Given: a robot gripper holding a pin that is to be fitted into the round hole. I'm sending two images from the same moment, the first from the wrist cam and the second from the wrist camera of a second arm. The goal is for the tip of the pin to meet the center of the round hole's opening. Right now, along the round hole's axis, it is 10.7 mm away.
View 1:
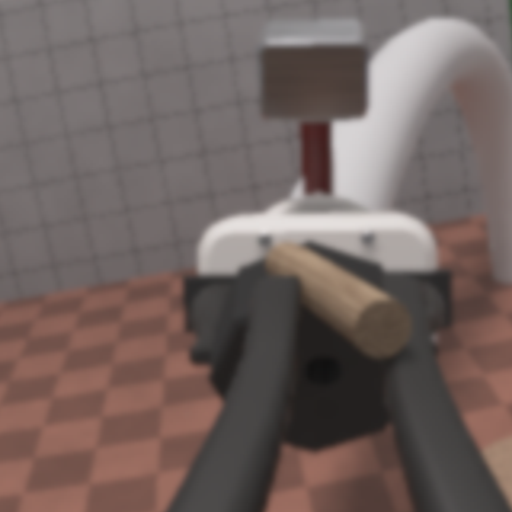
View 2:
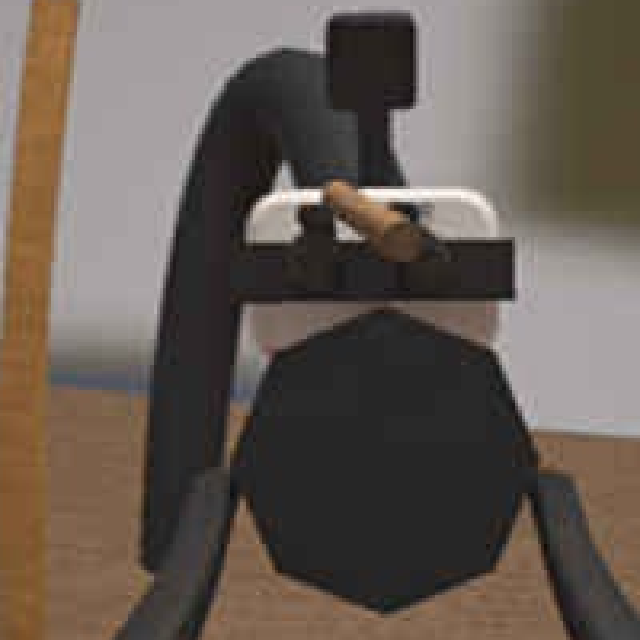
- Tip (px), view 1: [286, 262]
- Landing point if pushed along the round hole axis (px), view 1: [287, 232]
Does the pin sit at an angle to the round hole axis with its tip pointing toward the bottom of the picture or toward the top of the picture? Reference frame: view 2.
Down
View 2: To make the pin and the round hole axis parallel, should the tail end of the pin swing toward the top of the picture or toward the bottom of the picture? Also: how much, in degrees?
Down, 21 degrees
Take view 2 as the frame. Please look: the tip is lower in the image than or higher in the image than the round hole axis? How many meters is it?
Higher, 0.0334 m
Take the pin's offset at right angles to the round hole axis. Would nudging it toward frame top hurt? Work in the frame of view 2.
Yes
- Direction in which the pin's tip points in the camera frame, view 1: [-0.28, -0.13, 0.95]
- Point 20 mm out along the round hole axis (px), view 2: [369, 428]
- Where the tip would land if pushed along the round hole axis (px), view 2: [405, 230]
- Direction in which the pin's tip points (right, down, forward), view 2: [0.29, 0.38, -0.88]
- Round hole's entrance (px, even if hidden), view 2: [369, 434]
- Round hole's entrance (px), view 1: [323, 371]
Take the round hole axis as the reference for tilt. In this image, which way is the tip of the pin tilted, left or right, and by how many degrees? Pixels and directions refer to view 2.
Right, 16 degrees
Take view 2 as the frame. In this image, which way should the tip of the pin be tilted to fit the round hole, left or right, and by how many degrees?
Left, 16 degrees
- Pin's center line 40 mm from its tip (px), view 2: [346, 204]
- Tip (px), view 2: [403, 241]
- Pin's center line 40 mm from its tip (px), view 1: [361, 313]
